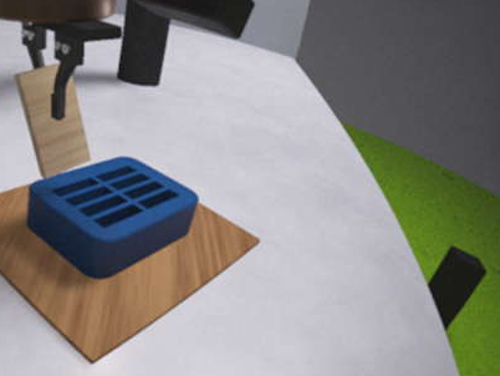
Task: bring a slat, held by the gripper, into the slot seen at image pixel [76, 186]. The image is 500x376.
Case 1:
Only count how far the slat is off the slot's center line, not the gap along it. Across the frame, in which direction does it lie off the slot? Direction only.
left
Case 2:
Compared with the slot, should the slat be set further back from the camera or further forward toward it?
Further back
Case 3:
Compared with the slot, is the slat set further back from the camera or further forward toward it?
Further forward
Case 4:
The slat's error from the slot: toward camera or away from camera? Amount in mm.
Toward camera, 7.2 mm.
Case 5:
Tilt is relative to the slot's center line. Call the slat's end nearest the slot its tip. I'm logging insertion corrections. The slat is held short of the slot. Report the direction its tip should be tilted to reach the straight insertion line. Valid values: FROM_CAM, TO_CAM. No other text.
FROM_CAM
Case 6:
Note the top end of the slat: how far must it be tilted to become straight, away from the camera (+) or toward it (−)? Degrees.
-8.0°
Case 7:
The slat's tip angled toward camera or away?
toward
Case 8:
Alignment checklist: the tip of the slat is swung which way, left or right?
right
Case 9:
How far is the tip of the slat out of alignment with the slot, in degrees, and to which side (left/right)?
19.3 degrees, right
